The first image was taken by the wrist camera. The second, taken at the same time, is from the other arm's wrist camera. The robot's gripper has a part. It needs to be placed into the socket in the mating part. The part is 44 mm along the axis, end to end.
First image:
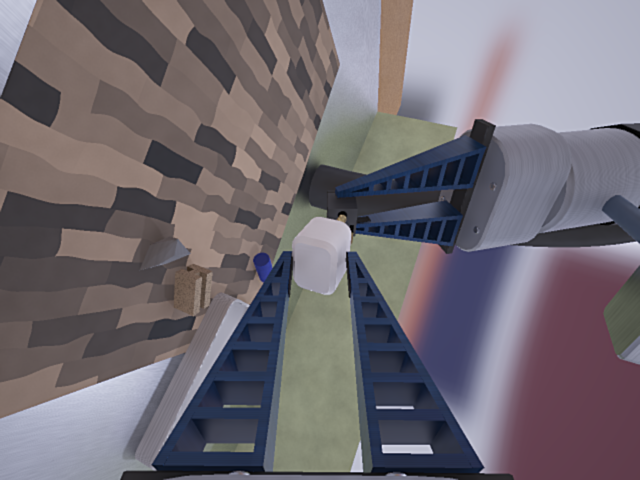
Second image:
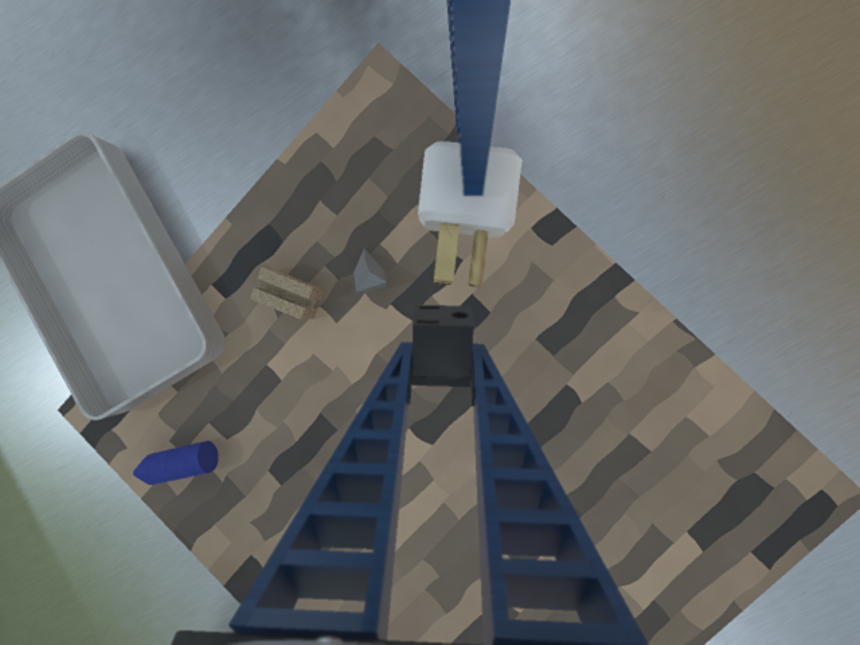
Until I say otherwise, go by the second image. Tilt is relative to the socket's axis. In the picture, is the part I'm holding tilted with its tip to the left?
Yes
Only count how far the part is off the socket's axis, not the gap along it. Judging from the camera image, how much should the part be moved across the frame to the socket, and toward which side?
4.8 mm toward the left
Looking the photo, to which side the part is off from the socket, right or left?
Right
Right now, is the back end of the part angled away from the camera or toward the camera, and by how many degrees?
Away from the camera, 22 degrees
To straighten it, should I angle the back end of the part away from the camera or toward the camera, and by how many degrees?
Toward the camera, 22 degrees
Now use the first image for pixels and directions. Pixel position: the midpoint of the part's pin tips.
[342, 227]
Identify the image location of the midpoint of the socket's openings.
[341, 223]
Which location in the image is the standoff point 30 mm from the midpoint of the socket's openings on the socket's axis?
[344, 254]
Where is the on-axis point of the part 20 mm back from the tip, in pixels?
[330, 244]
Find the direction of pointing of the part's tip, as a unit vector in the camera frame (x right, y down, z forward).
[0.38, -0.49, 0.78]
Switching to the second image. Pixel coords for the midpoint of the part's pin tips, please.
[457, 284]
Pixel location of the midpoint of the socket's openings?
[443, 314]
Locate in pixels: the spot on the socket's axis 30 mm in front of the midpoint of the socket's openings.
[445, 229]
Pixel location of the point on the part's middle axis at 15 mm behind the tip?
[462, 240]
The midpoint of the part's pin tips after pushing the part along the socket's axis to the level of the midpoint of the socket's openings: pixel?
[456, 314]
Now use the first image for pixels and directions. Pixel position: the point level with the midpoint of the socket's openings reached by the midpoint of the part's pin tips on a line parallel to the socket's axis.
[341, 216]
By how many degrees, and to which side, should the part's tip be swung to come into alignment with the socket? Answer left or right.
21 degrees, left
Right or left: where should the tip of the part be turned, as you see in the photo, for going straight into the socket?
left
